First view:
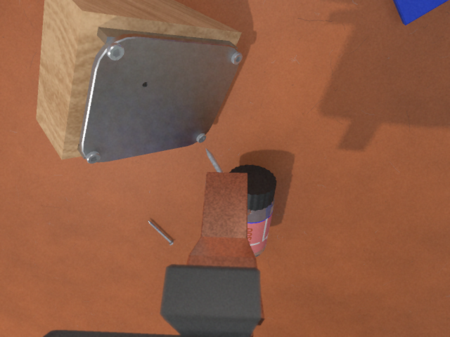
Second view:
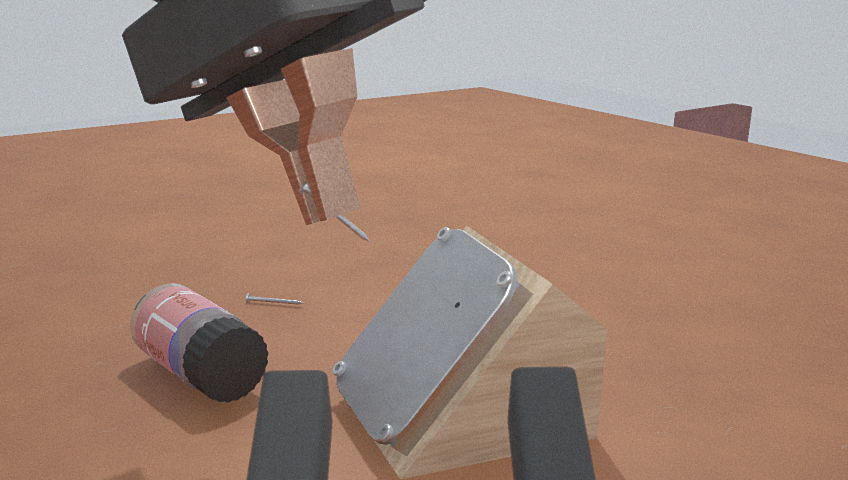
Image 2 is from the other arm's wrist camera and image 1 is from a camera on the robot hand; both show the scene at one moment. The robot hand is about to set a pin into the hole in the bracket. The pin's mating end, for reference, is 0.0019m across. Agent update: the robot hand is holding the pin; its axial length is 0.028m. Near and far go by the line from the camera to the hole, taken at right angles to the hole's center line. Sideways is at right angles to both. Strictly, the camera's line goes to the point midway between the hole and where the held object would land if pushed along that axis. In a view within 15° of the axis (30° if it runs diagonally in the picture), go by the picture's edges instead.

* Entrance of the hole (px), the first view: (145, 84)
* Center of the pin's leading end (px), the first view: (205, 148)
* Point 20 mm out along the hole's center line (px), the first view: (172, 114)
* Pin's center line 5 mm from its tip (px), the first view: (212, 159)
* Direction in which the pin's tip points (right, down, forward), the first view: [-0.49, -0.81, 0.31]
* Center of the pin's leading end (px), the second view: (370, 241)
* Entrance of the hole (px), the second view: (457, 305)
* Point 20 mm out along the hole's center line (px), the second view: (416, 274)
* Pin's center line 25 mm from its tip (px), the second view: (309, 191)
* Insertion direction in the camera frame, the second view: [0.69, 0.54, 0.48]
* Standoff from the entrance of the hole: 41 mm
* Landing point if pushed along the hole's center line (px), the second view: (456, 306)
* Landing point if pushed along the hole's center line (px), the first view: (146, 84)
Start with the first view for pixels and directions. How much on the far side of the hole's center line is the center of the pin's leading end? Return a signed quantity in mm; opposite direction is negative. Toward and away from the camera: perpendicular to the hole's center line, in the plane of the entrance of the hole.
0
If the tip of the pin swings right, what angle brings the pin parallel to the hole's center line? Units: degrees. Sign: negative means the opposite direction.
-11
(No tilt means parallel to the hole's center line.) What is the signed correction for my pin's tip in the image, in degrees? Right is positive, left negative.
-11°
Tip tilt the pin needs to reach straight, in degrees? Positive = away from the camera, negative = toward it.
+6°
